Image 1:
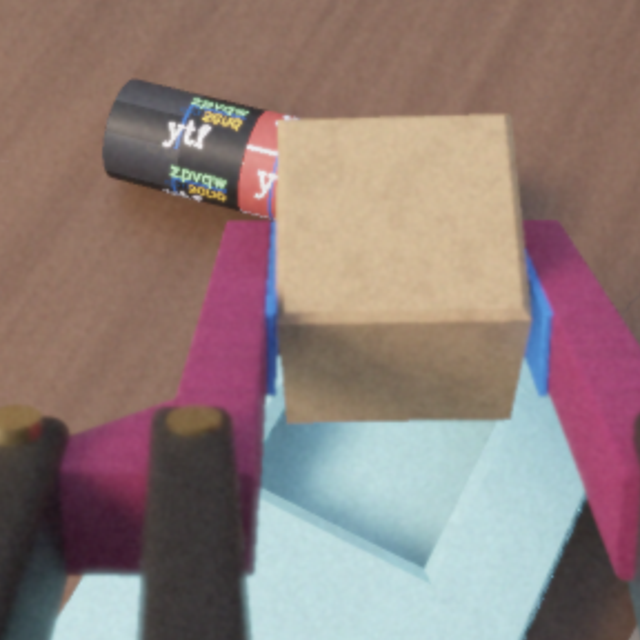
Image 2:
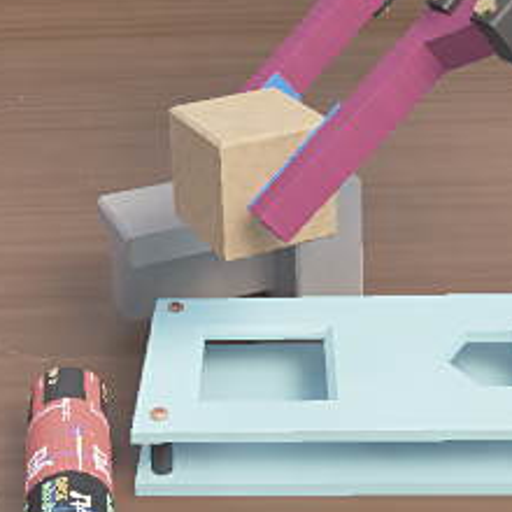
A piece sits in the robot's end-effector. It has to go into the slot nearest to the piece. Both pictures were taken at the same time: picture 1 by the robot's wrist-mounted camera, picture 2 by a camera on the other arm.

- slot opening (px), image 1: [376, 434]
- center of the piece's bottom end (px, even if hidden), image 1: [394, 326]
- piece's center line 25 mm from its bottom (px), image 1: [398, 222]
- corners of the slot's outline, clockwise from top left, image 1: [333, 316], [509, 395], [424, 565], [242, 474]
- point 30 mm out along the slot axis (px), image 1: [378, 340]
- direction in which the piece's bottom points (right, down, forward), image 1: [0.06, 0.54, 0.84]
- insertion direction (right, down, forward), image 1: [0.06, 0.54, 0.84]
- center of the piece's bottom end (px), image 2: [253, 227]
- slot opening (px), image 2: [263, 360]
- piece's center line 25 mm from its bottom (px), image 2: [249, 123]
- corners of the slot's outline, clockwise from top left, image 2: [203, 329], [323, 327], [328, 395], [196, 396]
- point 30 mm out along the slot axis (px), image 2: [258, 245]
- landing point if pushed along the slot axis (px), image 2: [258, 356]
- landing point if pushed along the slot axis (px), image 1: [390, 433]
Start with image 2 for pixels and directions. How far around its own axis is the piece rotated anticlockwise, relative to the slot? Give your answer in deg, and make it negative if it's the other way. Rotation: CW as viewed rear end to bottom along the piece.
+28
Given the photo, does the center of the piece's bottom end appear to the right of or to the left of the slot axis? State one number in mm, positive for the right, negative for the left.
-1.0
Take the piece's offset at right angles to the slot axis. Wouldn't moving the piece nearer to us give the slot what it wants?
Yes
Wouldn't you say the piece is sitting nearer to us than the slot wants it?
No
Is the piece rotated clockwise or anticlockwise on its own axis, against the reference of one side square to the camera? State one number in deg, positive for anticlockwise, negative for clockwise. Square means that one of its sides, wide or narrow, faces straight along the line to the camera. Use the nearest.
+26
